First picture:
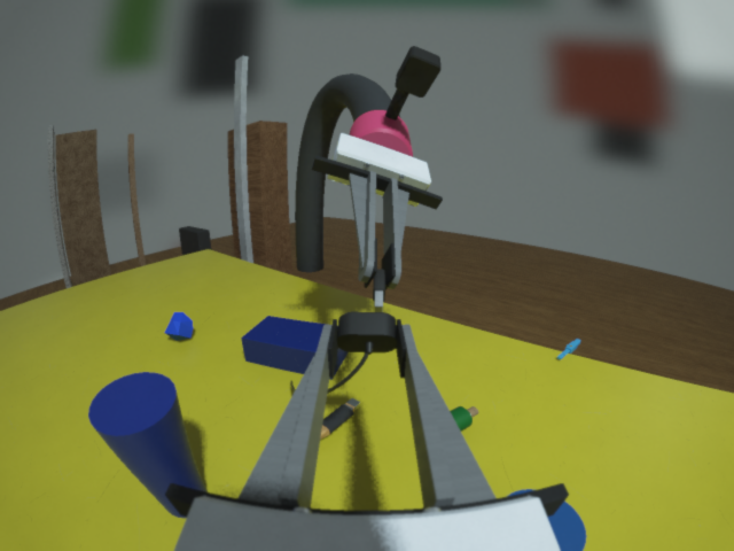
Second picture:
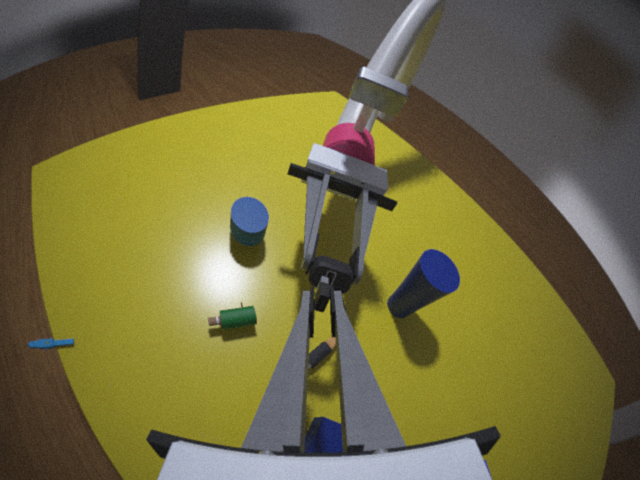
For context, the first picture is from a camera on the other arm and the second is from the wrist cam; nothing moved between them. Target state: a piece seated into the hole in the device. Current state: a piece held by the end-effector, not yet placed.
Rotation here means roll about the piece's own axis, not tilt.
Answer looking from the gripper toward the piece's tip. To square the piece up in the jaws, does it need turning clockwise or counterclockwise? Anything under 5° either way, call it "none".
counterclockwise
